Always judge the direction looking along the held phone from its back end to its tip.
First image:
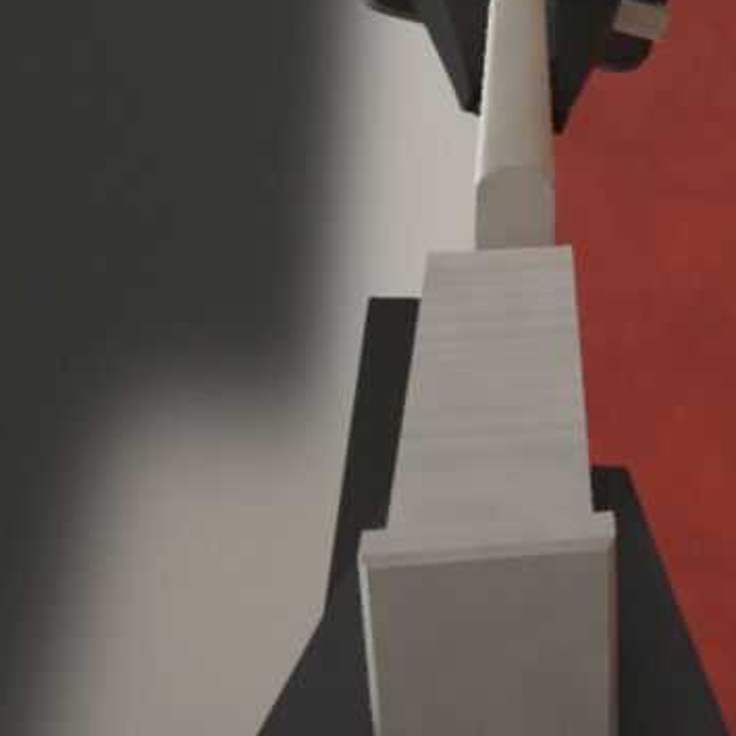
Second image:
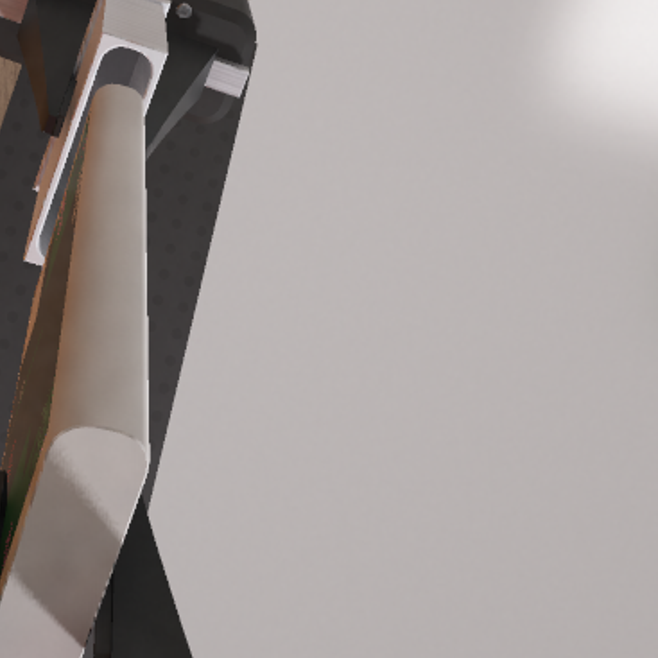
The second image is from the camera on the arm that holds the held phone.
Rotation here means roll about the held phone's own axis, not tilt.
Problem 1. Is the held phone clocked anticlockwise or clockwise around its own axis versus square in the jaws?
Clockwise
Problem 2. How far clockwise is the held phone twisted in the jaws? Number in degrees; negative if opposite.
+15
